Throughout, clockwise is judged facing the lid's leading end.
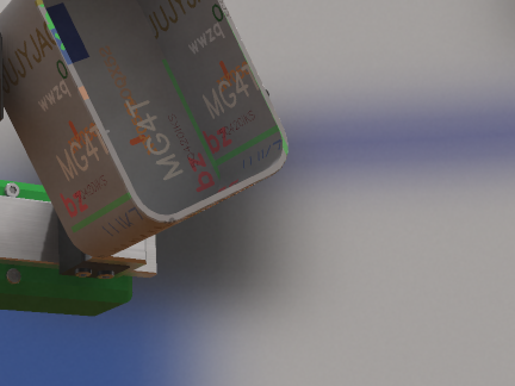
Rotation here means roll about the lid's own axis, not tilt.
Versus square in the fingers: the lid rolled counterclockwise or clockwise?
counterclockwise

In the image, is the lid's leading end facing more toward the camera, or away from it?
toward
